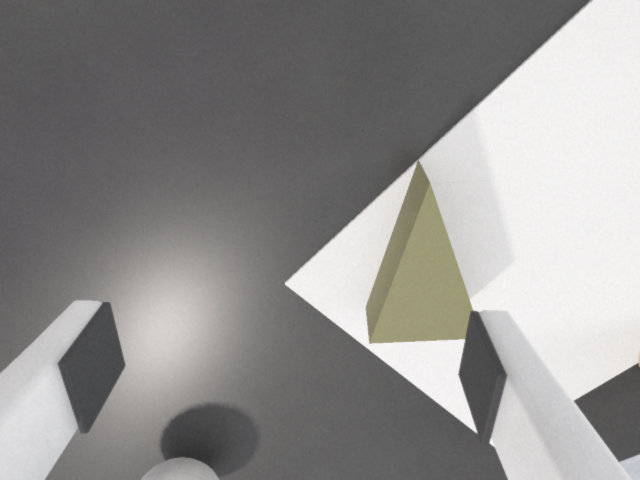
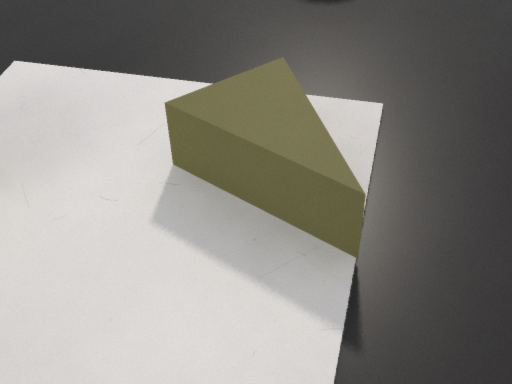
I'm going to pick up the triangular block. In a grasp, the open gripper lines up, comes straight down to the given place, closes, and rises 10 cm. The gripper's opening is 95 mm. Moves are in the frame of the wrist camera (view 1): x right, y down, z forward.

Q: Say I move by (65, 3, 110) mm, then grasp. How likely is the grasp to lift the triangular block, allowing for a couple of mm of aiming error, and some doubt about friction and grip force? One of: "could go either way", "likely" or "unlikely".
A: unlikely

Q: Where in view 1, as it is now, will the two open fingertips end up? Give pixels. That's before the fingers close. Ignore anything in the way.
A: (337, 297) and (524, 301)

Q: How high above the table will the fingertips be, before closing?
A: 37 mm

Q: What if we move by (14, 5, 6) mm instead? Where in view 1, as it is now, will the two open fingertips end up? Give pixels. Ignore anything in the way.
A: (175, 345) and (503, 354)

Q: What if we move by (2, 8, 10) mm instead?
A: (142, 354) and (461, 362)

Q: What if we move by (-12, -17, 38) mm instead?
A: (132, 266) and (397, 272)
